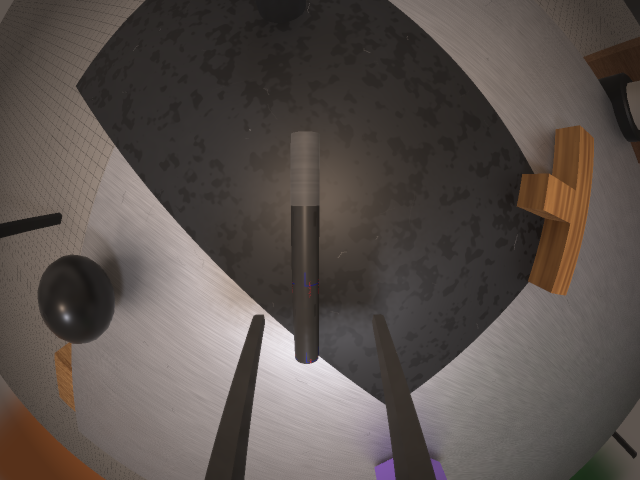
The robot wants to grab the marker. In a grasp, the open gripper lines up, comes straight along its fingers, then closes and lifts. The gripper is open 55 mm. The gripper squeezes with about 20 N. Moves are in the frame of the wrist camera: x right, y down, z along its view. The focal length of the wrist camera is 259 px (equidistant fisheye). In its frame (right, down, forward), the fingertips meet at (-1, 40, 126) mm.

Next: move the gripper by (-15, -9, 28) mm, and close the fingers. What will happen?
It's held firmly, and lifts cleanly.
